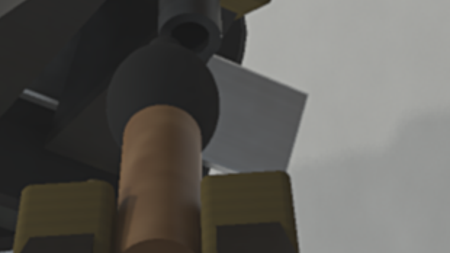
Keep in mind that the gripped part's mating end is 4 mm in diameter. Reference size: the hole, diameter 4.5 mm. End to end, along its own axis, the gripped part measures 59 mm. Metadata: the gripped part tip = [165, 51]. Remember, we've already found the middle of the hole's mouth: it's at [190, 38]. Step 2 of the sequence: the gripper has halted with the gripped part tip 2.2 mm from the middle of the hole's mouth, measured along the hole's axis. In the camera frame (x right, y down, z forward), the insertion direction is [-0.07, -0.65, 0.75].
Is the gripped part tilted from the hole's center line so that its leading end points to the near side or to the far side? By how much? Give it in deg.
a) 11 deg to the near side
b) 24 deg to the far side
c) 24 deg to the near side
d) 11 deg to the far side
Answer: d
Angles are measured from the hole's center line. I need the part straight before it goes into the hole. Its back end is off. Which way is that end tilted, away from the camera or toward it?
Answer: Toward the camera.
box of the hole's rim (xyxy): [170, 22, 210, 54]
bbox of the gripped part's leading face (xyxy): [147, 35, 182, 67]
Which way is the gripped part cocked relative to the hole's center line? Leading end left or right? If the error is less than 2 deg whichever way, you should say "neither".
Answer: neither
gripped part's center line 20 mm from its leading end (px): [162, 142]
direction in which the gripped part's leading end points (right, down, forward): [-0.07, -0.50, 0.86]
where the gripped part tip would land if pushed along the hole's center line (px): [165, 39]
